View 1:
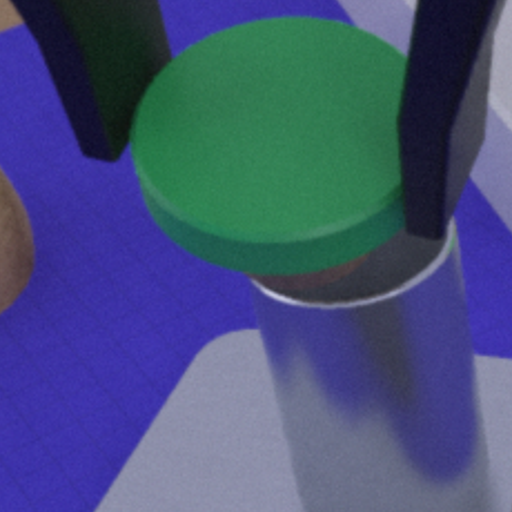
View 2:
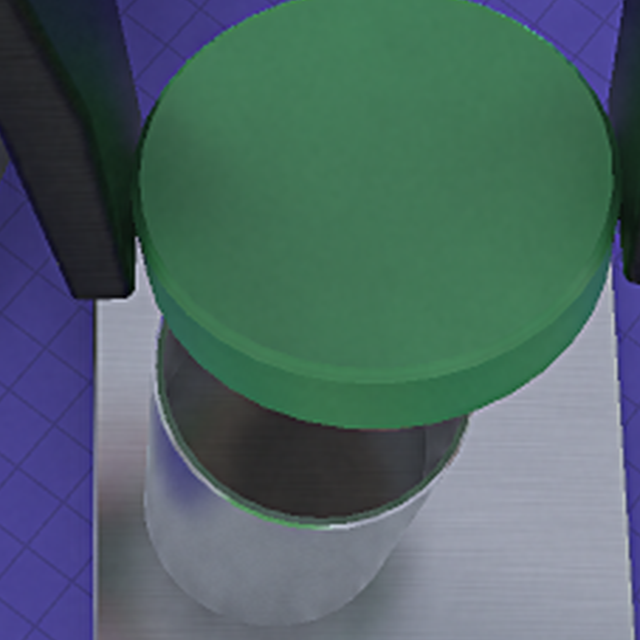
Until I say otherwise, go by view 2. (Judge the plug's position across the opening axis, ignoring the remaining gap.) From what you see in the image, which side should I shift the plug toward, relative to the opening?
The left

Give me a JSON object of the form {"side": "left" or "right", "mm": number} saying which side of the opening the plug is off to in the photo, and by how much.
{"side": "right", "mm": 4.8}

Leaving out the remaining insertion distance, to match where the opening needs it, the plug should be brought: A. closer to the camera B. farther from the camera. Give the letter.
A

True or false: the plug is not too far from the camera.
False

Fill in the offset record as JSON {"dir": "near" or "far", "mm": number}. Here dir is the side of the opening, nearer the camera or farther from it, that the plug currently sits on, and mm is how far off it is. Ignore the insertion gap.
{"dir": "far", "mm": 5.8}

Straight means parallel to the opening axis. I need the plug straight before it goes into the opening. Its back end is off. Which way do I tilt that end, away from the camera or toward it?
Toward the camera.

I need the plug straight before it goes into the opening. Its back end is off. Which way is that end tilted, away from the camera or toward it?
Away from the camera.

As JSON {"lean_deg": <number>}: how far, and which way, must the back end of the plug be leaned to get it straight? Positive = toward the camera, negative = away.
{"lean_deg": 9}

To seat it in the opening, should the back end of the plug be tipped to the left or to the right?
right

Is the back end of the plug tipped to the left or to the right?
left
